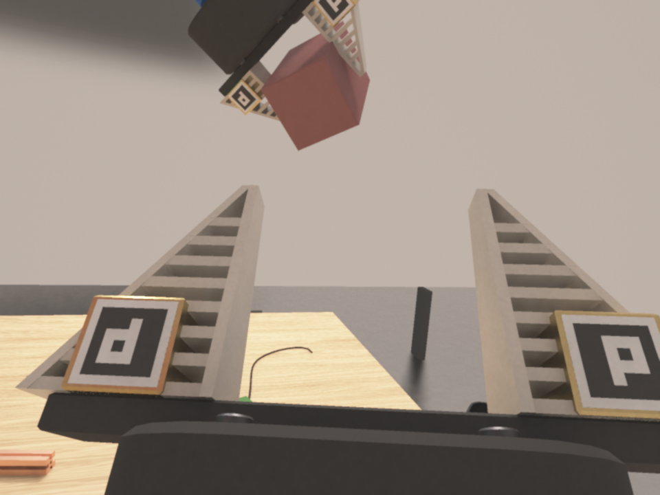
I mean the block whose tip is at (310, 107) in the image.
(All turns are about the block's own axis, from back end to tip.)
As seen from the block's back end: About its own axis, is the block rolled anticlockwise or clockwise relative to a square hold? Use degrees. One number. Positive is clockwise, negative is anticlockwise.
-16
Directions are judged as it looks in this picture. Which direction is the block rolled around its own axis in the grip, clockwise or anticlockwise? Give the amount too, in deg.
clockwise, 16°
